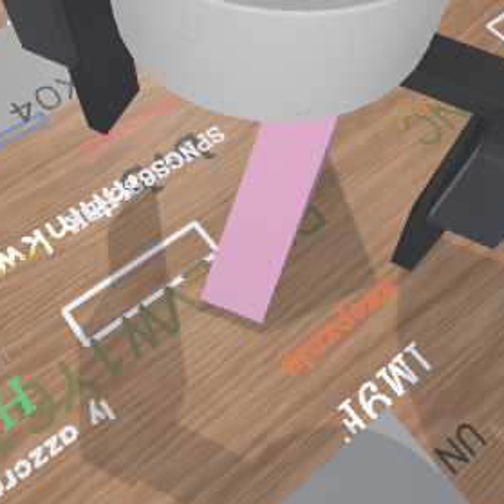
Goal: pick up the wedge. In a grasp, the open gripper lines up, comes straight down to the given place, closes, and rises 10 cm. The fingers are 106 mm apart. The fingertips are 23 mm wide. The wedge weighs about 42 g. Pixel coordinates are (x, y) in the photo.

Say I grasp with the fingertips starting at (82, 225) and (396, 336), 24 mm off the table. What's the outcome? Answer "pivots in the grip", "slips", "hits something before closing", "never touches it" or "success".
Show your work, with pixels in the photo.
Way in: clear.
Between the pads: nothing. They close 11 mm short of it.
Answer: never touches it
